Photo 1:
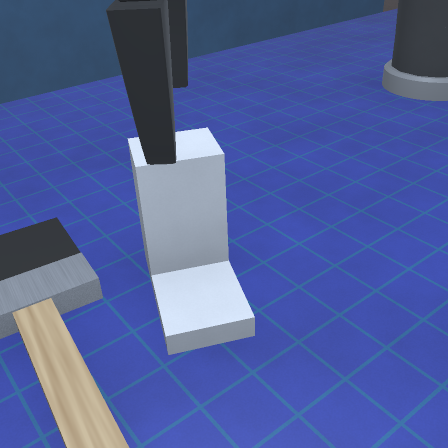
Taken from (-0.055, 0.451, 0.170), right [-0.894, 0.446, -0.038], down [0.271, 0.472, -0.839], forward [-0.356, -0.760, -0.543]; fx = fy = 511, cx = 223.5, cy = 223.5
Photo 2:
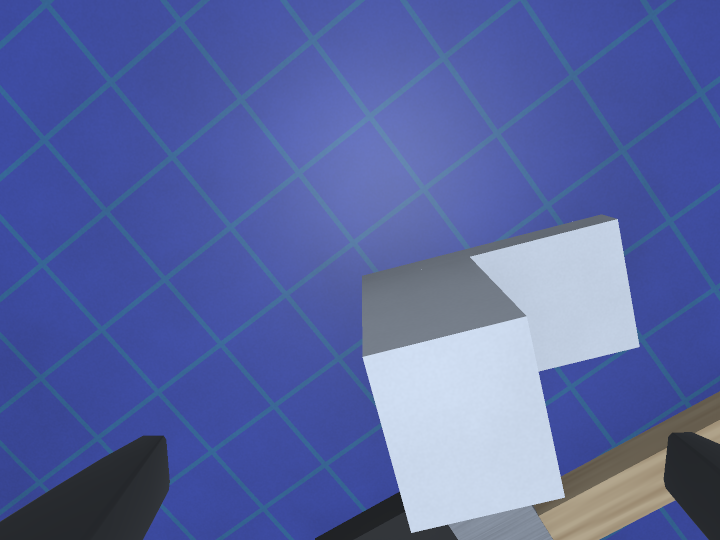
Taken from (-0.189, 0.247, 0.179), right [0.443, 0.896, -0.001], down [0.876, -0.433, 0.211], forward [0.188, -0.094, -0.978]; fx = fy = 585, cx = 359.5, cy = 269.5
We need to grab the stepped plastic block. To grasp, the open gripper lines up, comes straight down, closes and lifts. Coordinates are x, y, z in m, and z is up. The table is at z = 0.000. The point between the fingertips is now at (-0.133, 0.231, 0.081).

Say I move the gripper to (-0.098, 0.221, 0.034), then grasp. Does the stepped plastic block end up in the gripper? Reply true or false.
false

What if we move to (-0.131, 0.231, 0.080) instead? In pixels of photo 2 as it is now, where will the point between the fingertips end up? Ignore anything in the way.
(420, 466)

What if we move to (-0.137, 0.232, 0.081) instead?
(410, 437)

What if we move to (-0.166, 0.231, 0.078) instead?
(336, 300)

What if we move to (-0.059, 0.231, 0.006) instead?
(489, 520)
